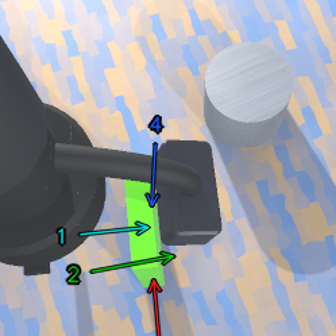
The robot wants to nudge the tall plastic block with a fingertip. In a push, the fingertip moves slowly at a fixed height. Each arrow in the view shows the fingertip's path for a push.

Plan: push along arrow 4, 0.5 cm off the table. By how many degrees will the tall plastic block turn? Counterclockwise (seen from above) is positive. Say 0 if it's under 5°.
0
